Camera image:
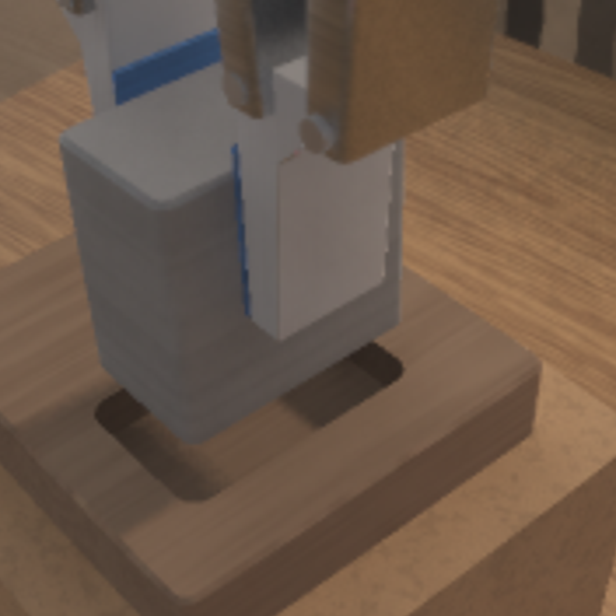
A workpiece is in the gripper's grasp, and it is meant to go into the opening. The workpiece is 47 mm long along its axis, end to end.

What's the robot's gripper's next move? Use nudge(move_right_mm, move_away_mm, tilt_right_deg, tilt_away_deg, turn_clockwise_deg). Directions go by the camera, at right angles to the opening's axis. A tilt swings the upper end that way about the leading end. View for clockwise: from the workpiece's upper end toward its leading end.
nudge(-1.0, -0.8, 0, 0, 0)
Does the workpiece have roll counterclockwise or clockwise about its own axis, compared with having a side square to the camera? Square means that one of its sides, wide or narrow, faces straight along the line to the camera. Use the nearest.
counterclockwise
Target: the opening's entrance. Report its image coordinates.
x=250, y=389
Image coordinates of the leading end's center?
x=252, y=343
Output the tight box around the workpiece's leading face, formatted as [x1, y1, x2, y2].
[103, 256, 399, 447]
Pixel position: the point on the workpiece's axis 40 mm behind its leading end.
x=236, y=148
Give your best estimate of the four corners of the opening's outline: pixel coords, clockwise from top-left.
x=85, y=410, x=300, y=287, x=413, y=370, x=190, y=511
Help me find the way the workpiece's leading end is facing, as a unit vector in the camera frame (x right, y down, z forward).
[0.02, 0.66, 0.75]
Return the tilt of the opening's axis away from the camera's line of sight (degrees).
46°
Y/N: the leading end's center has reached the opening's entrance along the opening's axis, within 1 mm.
no
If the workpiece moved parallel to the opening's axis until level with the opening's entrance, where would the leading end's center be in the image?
x=255, y=385
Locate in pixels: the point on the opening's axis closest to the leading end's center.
x=246, y=347
